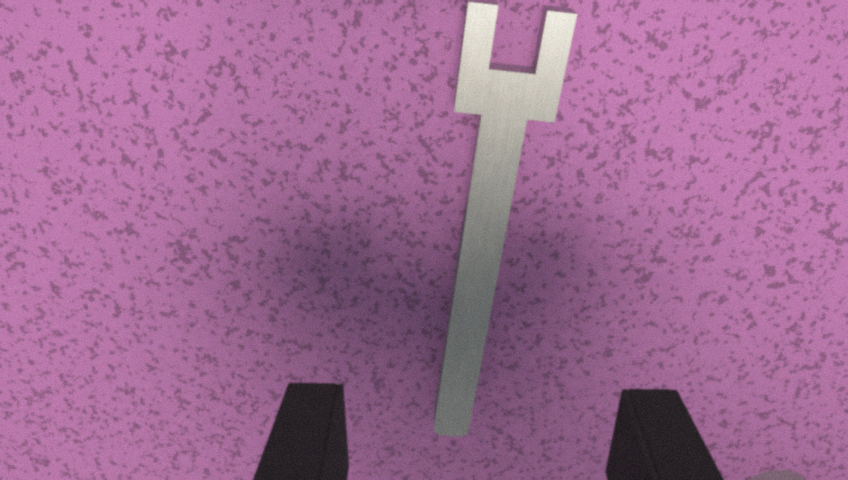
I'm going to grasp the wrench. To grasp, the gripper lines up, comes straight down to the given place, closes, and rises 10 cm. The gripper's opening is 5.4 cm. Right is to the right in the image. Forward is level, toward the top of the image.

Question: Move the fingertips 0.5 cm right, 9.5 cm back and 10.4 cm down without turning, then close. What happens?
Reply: It's held firmly, and lifts cleanly.

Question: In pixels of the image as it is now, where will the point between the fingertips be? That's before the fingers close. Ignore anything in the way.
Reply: [469, 409]

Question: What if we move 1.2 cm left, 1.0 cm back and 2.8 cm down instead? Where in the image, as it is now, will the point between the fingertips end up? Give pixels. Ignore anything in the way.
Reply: [424, 374]
